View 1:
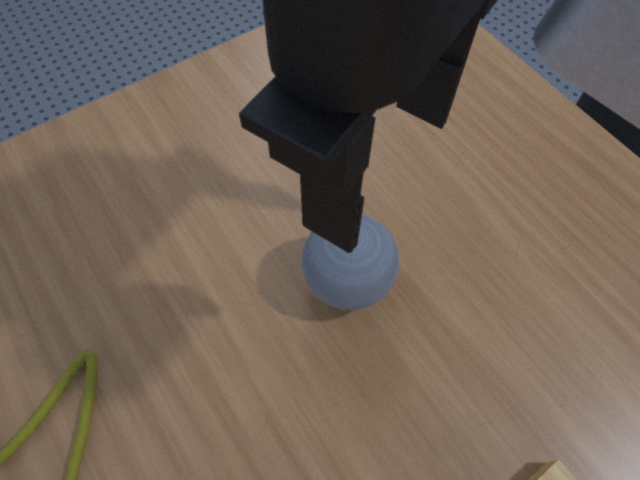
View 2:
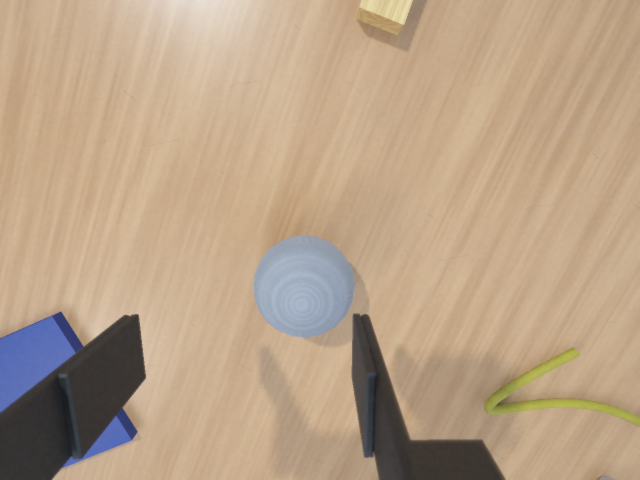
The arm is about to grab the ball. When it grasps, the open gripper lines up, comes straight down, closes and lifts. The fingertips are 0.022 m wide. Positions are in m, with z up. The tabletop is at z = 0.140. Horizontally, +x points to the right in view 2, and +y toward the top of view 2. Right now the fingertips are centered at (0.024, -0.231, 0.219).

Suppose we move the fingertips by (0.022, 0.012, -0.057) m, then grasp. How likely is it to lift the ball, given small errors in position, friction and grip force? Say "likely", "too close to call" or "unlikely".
likely
